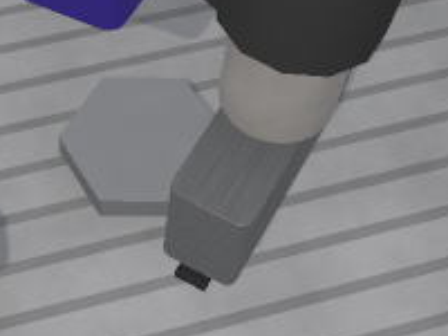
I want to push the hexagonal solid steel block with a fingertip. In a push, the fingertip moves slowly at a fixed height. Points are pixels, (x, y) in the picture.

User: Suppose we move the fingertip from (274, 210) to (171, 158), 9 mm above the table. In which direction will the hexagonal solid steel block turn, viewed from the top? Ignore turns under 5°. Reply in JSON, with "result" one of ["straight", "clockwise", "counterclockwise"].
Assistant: {"result": "straight"}
